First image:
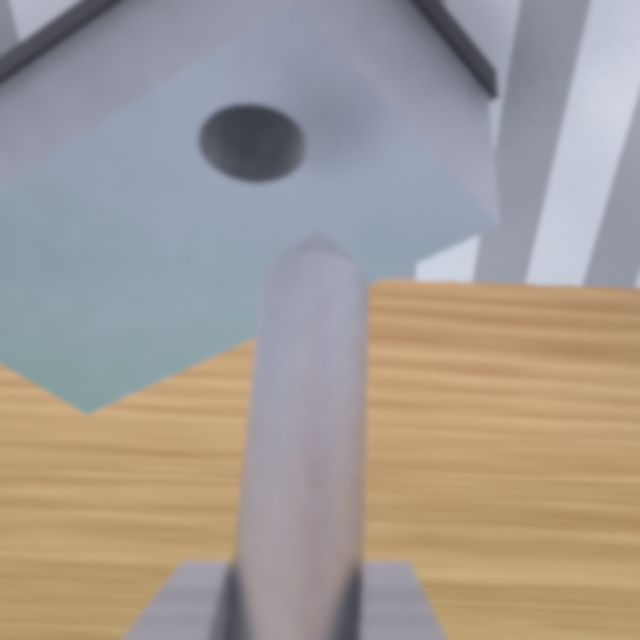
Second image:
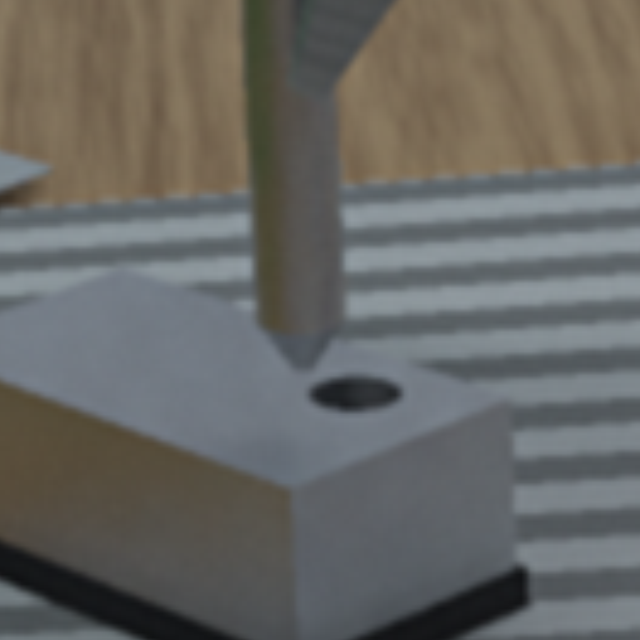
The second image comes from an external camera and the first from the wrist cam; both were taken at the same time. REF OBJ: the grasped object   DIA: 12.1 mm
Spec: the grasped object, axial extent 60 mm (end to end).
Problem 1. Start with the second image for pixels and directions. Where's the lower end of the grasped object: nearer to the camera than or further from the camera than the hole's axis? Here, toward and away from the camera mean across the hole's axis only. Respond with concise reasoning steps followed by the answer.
The second image: leading end at (303, 367), hole at (355, 393)
The first image: leading end at (318, 239), hole at (252, 144)
Let g be the gap along the axis, d the offset away from the second image's camera, and s the offset to the right in the second image
s ≈ -6.7 mm
In the second image it looks 3.6 mm out along the axis: 0.92 g + 0.38 d = 3.6
In the first image it looks 8.8 mm across the axis (right is positive): -1.0 d - 0.03 s = 8.8
Solving: g = 7.5 mm, d = -8.6 mm
So: Nearer
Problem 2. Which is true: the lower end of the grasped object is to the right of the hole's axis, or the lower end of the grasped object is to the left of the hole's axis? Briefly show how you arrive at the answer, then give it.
Leading end at (303, 367), hole at (355, 393)
Gap along the axis ≈ 7.5 mm
Pushed straight in, it lands at (305, 419)
Its miss has a component of 50.6 px to the left
Scale that way ≈ 7.59 px/mm
Offset = 50.6 / 7.59 = 6.7 mm
So: Left
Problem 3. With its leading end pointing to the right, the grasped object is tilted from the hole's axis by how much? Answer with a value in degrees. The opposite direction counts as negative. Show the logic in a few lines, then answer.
Leading end at (303, 367)
30 mm back along its center line: (293, 157)
If it were straight, that would be at (293, 157)
The difference has a component of 0.0 px to the right
At about 7.75 px/mm, that's 0.0 / 7.75 = 0.0 mm
Its back end leans asin(0.0 / 30) = 0° that way
So: 0
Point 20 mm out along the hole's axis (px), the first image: (236, 277)
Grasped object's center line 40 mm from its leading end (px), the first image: (298, 563)
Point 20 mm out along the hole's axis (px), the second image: (349, 255)
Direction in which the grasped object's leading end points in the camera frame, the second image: [0.11, 0.95, 0.31]
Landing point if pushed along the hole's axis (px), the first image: (320, 193)
